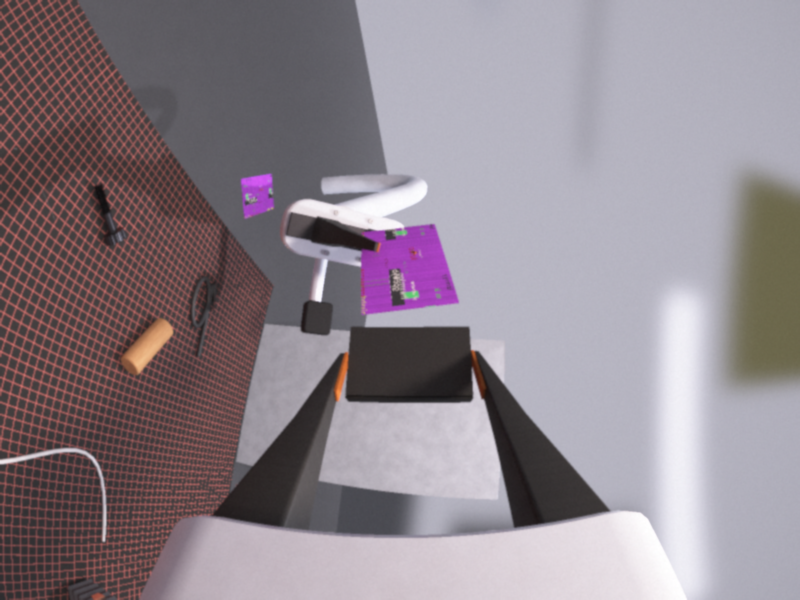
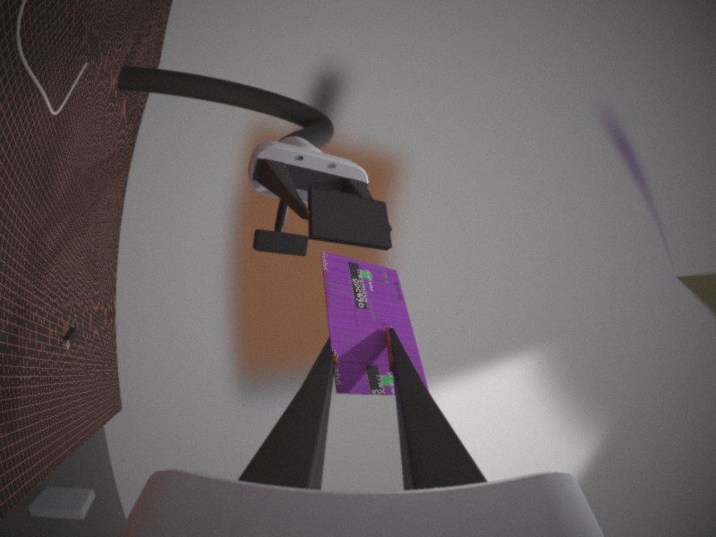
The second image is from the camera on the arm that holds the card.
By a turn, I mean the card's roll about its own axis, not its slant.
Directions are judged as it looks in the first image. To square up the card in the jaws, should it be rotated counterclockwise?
No
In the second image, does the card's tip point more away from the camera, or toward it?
Away
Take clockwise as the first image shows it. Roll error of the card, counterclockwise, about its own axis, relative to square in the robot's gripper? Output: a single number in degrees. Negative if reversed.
30
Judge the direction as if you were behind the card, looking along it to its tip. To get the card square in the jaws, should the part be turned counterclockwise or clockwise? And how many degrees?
30° counterclockwise
